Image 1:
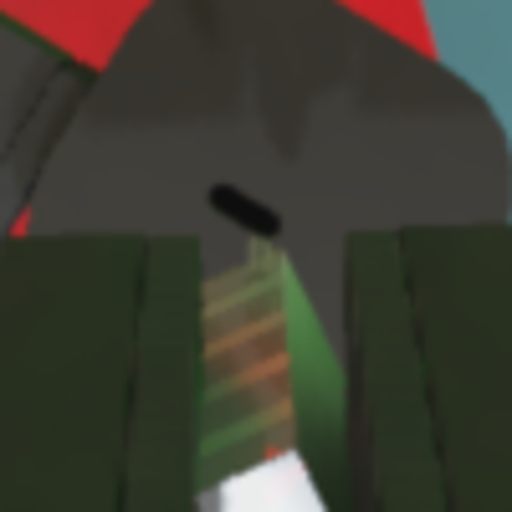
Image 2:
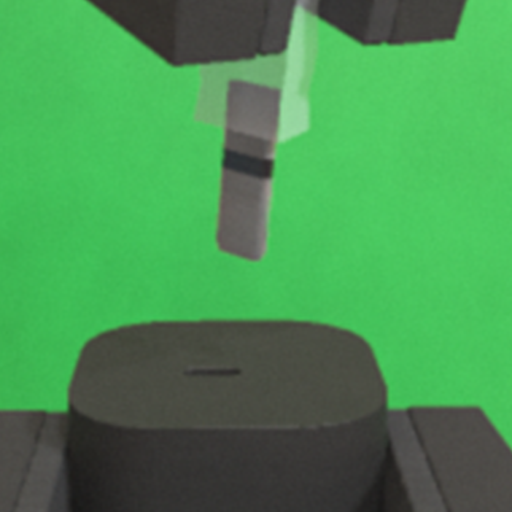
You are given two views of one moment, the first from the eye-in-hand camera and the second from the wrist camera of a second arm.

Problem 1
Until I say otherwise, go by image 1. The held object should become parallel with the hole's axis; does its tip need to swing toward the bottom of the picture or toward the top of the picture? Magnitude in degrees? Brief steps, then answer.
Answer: Tip at (269, 271)
30 mm back along its center line: (280, 479)
If it were straight, that would be at (292, 353)
The difference has a component of 128.5 px toward the bottom of the picture
At about 24.41 px/mm, that's 128.5 / 24.41 = 5.3 mm
Its tail end leans asin(5.3 / 30) = 10° that way, so its tip points toward the top of the picture
Answer: down, 10 degrees
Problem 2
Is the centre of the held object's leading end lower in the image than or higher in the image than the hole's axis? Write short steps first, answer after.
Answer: Tip at (269, 271), hole at (244, 210)
Gap along the axis ≈ 10.5 mm
Pushed straight in, it lands at (264, 251)
Its miss has a component of 40.5 px toward the bottom of the picture
Scale that way ≈ 16.79 px/mm
Offset = 40.5 / 16.79 = 2.4 mm
Answer: lower
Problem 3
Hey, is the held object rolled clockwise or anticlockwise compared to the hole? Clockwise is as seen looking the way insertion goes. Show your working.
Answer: Across its tip, its midline runs from (259, 275) to (279, 266)
Matched to the hole, that would run from (263, 280) to (275, 261)
So it's rolled about 33° clockwise
Answer: clockwise
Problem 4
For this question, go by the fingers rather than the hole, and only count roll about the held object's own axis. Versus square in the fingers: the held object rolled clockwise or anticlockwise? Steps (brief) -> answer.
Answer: Across its tip, its midline runs from (259, 275) to (279, 266)
Square in the fingers, that would run from (258, 271) to (280, 270)
So it's rolled about 24° anticlockwise
Answer: anticlockwise
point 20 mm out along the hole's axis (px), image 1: (252, 244)
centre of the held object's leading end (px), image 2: (239, 253)
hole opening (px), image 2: (212, 371)
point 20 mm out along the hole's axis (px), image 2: (210, 133)
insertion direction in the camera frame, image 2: [0.00, 0.96, 0.27]
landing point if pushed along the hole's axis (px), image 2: (240, 377)
